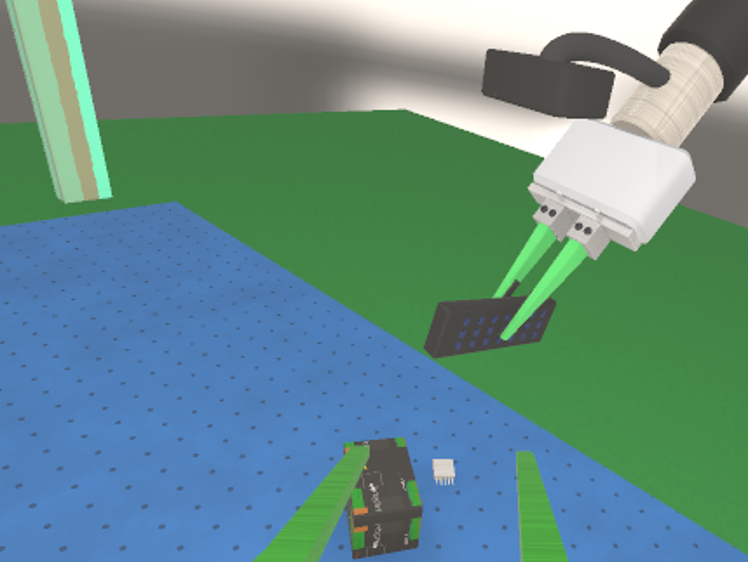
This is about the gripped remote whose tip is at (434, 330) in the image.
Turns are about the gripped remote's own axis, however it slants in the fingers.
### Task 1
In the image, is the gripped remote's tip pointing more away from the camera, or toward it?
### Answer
toward
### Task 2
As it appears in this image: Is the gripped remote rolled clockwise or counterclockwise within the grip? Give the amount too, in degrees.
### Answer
clockwise, 4.3°
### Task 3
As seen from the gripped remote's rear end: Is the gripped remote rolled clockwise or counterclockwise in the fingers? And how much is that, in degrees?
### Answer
counterclockwise, 4.3°
